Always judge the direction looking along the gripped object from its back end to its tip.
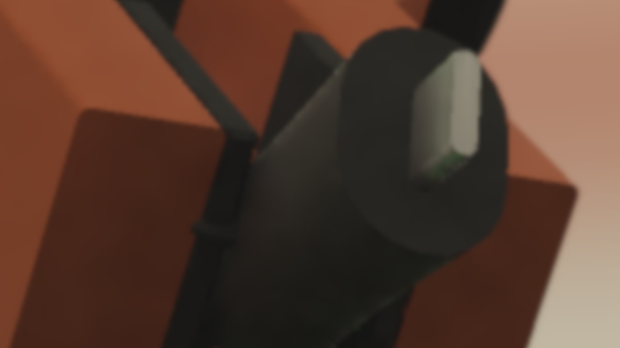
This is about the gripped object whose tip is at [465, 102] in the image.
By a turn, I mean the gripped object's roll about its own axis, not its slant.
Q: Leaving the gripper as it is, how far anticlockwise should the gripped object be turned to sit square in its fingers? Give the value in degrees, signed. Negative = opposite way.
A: -8
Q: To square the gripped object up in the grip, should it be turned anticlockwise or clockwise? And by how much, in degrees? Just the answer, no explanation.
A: 8° clockwise
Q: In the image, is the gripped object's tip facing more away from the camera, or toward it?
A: Toward
